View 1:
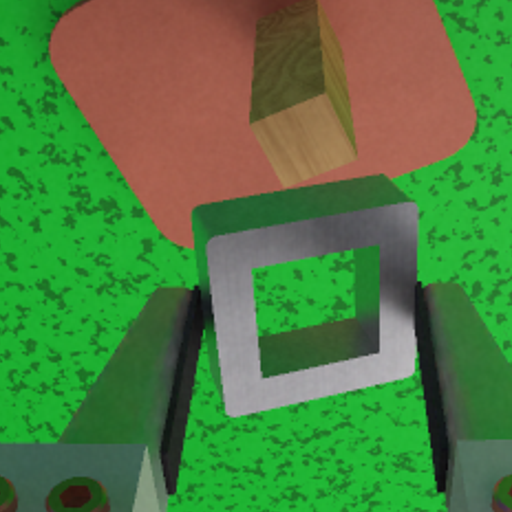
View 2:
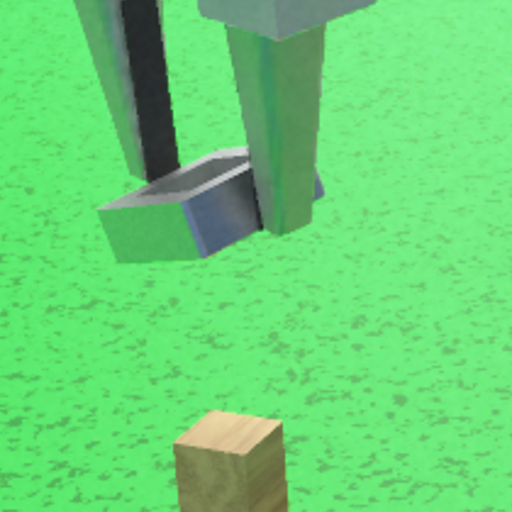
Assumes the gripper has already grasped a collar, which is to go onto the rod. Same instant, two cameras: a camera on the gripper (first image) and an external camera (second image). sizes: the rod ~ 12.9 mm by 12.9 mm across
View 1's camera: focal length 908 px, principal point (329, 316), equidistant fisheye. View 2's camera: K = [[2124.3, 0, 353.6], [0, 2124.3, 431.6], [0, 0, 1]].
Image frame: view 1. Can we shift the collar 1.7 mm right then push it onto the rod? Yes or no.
No. Tilt the collar's tail end 16° left and 8° away from the camera, pivoting on its leading end. Roll it 23° counterclockwise, as seen from its tail end. Then make that move, and push it straight on.
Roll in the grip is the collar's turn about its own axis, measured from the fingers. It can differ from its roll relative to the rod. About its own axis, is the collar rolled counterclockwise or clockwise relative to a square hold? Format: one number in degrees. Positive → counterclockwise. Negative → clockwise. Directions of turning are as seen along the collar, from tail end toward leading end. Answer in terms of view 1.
+1
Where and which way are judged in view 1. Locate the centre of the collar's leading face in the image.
(296, 277)
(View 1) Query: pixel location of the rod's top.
(304, 141)
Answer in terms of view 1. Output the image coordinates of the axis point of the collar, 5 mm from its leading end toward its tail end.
(308, 296)
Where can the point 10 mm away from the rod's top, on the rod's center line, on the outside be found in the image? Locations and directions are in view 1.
(305, 174)
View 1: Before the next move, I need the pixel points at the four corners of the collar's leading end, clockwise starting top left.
(189, 205), (388, 171), (388, 339), (210, 378)
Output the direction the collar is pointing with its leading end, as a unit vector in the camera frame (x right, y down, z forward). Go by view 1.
[-0.32, -0.50, 0.81]
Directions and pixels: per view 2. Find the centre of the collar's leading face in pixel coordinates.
(221, 230)
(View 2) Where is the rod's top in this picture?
(228, 431)
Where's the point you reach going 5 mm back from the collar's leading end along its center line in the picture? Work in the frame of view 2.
(209, 199)
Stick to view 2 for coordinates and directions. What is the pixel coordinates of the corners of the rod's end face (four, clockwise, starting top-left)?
(172, 442), (212, 409), (282, 421), (244, 455)
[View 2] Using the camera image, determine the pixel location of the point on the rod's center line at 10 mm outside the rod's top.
(223, 374)
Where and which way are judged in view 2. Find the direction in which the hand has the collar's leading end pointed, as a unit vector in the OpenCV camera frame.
[0.33, 0.90, 0.29]
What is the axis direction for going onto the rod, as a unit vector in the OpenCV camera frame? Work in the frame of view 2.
[0.05, 0.90, 0.43]
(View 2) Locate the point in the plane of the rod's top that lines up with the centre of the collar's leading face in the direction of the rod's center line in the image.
(238, 433)
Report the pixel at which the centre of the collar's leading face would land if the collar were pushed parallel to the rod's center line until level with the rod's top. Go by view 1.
(293, 146)
